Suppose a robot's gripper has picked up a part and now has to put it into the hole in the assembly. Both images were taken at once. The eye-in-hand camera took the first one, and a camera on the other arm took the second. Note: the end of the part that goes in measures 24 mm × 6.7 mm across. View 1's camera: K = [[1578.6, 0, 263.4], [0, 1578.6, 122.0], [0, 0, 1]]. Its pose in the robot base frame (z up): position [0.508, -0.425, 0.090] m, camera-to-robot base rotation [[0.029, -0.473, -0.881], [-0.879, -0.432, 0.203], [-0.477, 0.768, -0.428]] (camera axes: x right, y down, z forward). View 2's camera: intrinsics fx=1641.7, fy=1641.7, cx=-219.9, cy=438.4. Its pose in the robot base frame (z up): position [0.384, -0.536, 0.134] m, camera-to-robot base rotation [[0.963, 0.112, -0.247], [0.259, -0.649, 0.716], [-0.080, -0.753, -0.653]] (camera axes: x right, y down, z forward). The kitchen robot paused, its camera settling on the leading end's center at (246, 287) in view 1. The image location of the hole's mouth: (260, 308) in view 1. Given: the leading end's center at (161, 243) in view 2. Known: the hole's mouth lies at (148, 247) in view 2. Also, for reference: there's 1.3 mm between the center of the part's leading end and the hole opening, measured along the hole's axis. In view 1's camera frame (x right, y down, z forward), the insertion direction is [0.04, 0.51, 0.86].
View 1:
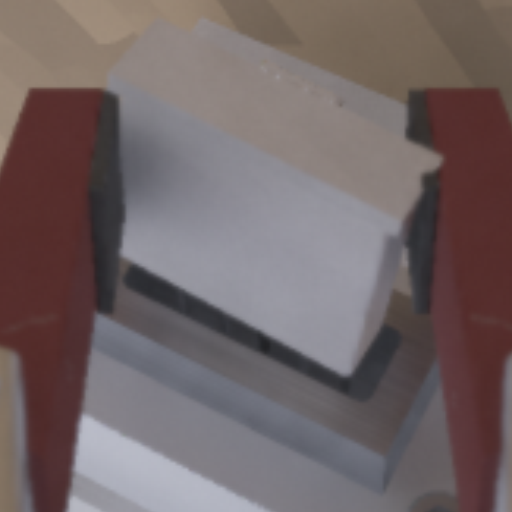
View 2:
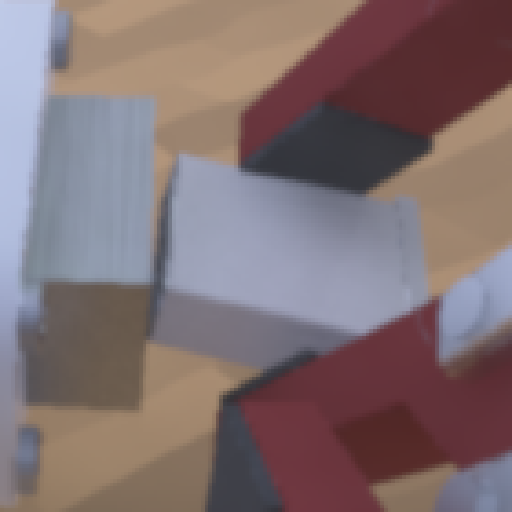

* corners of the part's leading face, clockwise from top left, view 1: (150, 200), (383, 323), (348, 380), (110, 251)
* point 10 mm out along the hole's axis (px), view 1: (254, 259)
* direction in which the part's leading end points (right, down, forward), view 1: [-0.10, 0.63, 0.77]
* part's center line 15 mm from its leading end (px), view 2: (318, 280)
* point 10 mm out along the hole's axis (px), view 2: (257, 250)
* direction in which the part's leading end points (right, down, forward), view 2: [-0.97, -0.24, 0.08]
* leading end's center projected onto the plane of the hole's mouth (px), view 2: (147, 242)
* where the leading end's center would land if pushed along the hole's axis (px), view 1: (246, 293)

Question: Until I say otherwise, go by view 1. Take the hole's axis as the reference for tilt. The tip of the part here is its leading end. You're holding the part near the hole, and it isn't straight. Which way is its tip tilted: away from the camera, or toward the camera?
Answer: toward

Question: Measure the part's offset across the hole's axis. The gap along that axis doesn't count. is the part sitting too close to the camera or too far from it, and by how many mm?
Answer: too far from the camera, 2 mm

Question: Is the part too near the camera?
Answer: No

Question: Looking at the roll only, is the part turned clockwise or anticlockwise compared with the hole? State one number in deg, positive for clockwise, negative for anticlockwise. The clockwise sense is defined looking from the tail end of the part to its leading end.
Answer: +1.3

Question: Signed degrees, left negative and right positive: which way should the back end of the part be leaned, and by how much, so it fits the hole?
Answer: -9.2°

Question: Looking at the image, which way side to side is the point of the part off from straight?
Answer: Left

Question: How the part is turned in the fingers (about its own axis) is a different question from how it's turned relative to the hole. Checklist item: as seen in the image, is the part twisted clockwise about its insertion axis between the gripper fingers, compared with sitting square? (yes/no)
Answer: Yes

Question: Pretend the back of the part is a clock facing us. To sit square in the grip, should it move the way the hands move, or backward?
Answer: It should move backward, 29.6°.

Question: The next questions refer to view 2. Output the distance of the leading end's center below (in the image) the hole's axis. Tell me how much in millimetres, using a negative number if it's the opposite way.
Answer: 0
